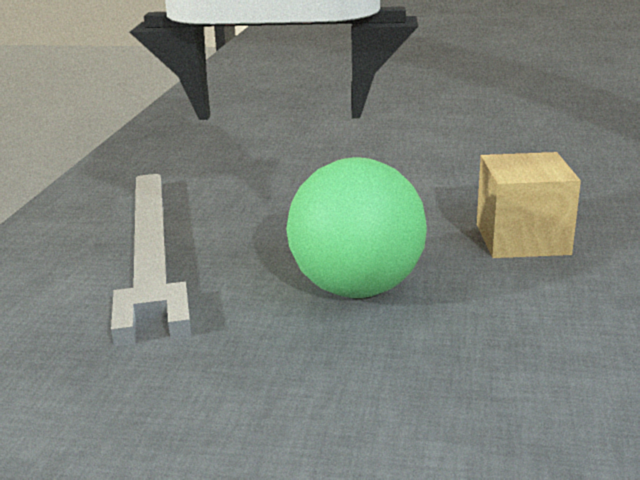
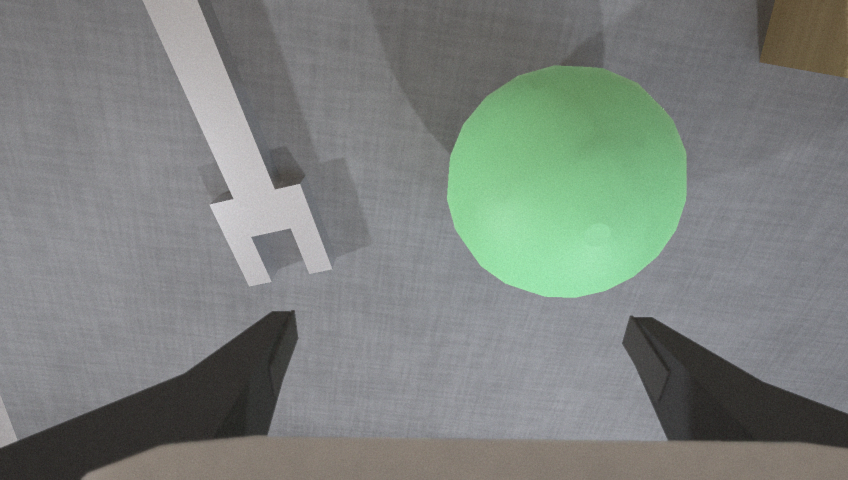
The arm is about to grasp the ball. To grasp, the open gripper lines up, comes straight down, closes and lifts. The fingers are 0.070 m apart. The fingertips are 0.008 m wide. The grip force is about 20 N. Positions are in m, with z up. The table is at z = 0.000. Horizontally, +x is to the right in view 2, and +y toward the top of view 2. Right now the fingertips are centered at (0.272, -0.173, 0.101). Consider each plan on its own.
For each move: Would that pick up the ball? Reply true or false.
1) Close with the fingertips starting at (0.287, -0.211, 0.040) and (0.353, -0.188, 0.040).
false
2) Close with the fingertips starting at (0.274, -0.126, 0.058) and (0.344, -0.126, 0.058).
false
